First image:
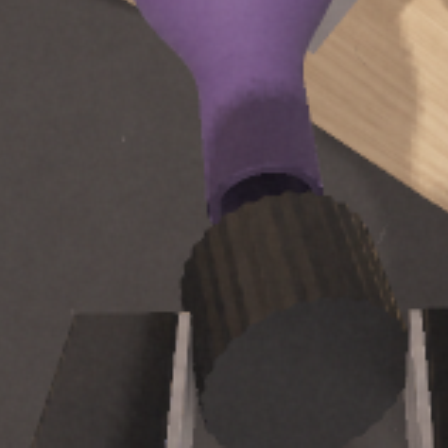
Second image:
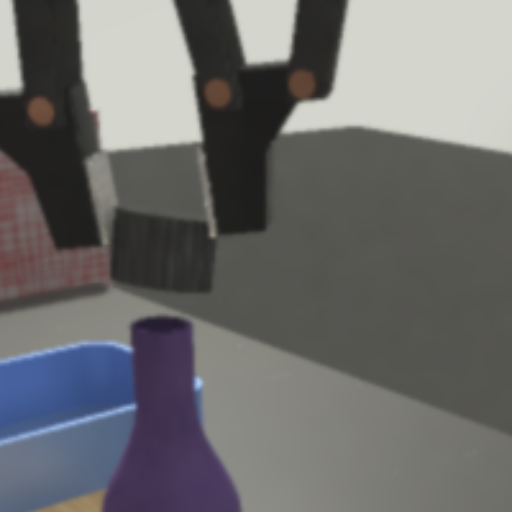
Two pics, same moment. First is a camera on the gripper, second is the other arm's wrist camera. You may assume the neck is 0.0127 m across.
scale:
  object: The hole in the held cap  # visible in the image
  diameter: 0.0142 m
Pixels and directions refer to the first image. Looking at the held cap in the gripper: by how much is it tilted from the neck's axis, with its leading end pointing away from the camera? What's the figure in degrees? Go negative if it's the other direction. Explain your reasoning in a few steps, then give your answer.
Leading end at [278, 270]
10 mm back along its center line: [300, 351]
If it were straight, that would be at [289, 364]
The difference has a component of 9.4 px nearer to the camera
At about 6.11 px/mm, that's 9.4 / 6.11 = 1.5 mm
Its rear end leans asin(1.5 / 10) = 9° that way, so its leading end points further from the camera
So: 9
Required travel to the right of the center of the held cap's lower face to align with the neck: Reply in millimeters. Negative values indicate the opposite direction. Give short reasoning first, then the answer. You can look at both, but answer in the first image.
Leading end at [278, 270], neck at [266, 205]
Gap along the axis ≈ 8.0 mm
Pushed straight on, it lands at [269, 204]
Its miss has a component of 3.5 px to the right
Scale that way ≈ 9.33 px/mm
Offset = 3.5 / 9.33 = 0.4 mm
So: -0.4
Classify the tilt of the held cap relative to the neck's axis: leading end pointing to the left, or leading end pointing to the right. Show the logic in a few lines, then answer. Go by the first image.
Leading end at [278, 270]
10 mm back along its center line: [300, 351]
If it were straight, that would be at [289, 364]
The difference has a component of 12.2 px to the right
At about 10.68 px/mm, that's 12.2 / 10.68 = 1.1 mm
Its rear end leans asin(1.1 / 10) = 6° that way, so its leading end points to the left
So: Left
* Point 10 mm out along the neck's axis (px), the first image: [276, 288]
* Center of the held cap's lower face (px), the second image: [161, 284]
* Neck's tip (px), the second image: [161, 324]
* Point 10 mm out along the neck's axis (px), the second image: [158, 274]
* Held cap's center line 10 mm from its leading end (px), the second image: [165, 231]
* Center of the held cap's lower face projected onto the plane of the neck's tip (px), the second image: [163, 324]
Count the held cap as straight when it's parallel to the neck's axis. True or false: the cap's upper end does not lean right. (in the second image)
false
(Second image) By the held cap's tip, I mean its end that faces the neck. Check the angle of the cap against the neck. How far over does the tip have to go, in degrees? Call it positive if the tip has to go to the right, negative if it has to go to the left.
+8°
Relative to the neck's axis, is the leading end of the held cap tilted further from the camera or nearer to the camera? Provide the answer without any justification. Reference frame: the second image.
Nearer
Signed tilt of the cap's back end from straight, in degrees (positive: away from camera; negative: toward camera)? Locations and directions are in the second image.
+8°
